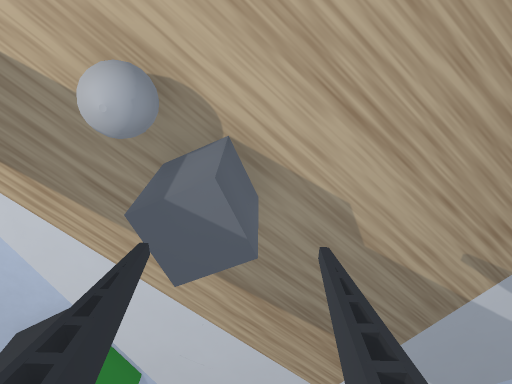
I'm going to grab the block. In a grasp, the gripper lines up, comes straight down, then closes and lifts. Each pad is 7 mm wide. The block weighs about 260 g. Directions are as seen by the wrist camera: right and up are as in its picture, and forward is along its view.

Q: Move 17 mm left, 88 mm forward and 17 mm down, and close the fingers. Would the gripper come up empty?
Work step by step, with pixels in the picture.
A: Open fingertips: (166, 250) and (273, 253)
Their height above the table: 48 mm
Way in: clear.
The fingers overlap it by 36 mm from their tips.
They meet a corner or a slope.
That's too steep for friction to hold.
Answer: Yes
